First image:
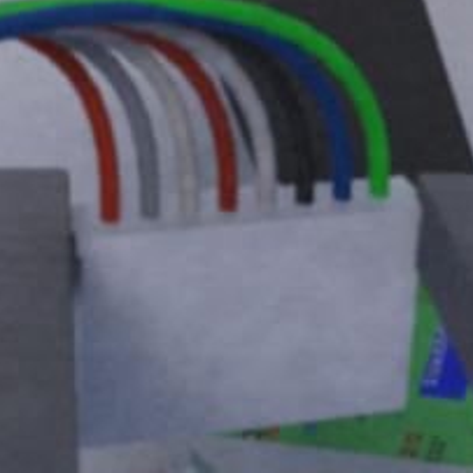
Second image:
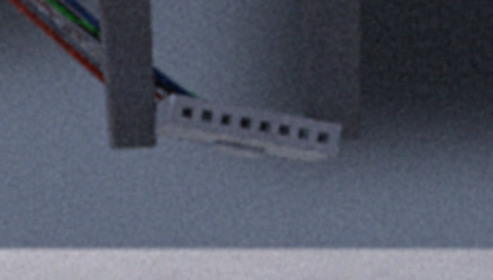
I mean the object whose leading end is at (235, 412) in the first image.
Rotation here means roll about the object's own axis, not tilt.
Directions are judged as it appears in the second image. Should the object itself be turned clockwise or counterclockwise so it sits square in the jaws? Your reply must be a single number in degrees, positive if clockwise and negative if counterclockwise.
-12
